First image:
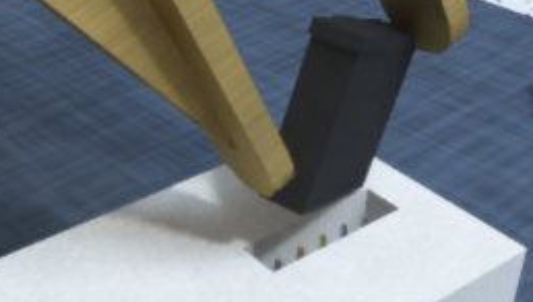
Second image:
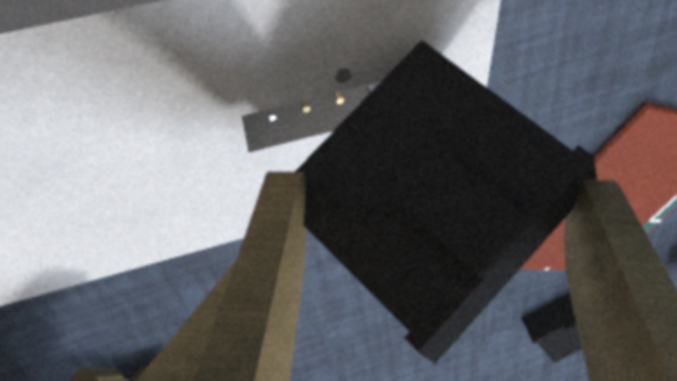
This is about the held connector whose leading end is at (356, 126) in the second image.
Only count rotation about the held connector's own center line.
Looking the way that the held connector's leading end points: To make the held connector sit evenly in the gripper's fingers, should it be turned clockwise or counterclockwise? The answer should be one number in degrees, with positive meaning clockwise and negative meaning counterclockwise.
+23
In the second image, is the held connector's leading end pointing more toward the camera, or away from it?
Away
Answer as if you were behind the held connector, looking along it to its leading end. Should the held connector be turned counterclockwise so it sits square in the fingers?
No
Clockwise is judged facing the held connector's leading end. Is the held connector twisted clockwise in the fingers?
Yes
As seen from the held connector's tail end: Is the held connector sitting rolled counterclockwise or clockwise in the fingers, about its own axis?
Counterclockwise
